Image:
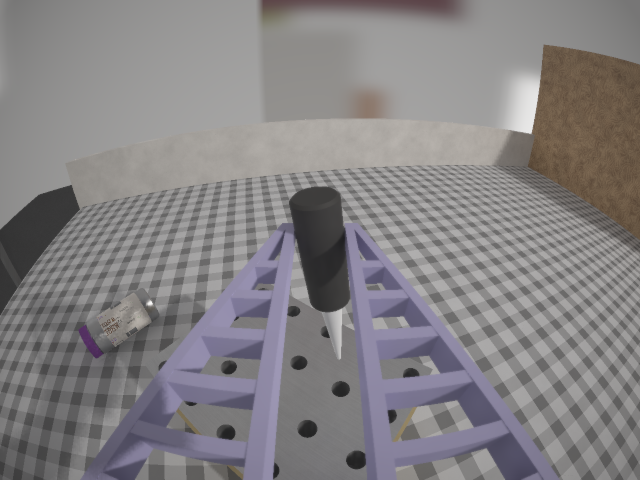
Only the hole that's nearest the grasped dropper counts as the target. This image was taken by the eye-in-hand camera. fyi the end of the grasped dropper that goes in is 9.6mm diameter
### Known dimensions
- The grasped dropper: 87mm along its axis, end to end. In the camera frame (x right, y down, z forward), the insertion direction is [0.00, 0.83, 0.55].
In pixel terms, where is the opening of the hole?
[340, 389]

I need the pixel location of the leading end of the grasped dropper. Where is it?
[339, 357]

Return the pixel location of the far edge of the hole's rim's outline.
[341, 381]

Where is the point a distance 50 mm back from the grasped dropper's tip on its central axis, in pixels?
[328, 286]

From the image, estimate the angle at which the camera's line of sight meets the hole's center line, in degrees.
26.5°

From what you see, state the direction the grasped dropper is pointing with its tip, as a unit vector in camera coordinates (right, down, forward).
[0.13, 0.83, 0.55]

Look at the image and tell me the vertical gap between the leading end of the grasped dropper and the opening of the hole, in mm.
36 mm

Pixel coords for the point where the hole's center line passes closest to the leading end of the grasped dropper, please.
[344, 357]

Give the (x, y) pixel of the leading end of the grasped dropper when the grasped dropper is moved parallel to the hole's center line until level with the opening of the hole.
[335, 388]

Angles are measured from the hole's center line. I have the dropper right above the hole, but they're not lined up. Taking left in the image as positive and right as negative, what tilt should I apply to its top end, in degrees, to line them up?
-7.3°

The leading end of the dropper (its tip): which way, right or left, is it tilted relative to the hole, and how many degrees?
Right, 7.3°

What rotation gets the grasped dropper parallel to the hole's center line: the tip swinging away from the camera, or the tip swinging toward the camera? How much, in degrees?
Toward, 1.1°

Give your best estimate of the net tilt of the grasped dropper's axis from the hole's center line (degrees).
7.4°
